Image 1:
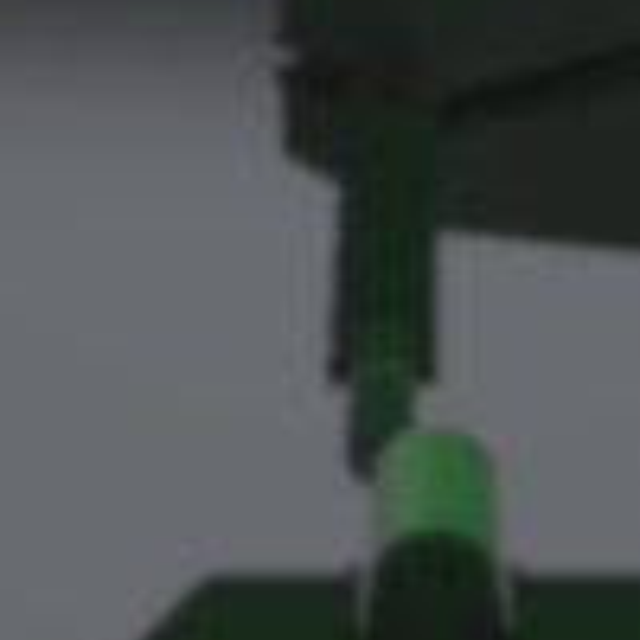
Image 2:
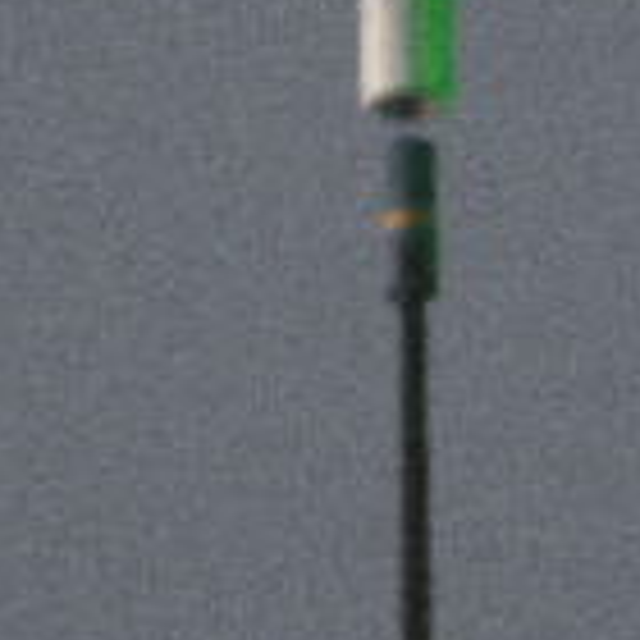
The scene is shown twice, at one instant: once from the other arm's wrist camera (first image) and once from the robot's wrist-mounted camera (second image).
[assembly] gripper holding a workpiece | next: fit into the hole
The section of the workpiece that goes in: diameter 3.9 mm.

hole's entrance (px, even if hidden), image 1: (435, 478)
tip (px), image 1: (379, 458)
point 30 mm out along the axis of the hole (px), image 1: (435, 221)
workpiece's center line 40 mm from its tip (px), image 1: (391, 140)
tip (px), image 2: (410, 146)
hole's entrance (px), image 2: (408, 108)
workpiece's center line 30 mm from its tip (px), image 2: (415, 539)
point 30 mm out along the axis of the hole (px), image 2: (413, 503)
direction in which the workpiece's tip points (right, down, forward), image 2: [0.00, -0.91, 0.41]
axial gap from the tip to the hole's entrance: 1.8 mm
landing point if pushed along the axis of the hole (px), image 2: (410, 124)
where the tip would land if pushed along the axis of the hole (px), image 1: (379, 476)
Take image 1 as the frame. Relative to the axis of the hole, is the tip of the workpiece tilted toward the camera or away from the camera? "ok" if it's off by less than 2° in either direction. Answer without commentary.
ok
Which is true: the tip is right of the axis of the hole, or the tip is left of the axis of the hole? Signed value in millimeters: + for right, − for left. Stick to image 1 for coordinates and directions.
-3.1
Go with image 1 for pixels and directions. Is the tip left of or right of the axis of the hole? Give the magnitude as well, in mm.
left, 3.1 mm
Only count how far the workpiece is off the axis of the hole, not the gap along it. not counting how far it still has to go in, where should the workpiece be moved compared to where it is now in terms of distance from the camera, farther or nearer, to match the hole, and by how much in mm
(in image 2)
nearer, 3.1 mm
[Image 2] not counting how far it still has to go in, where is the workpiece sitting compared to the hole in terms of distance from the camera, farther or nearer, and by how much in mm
farther, 3.1 mm
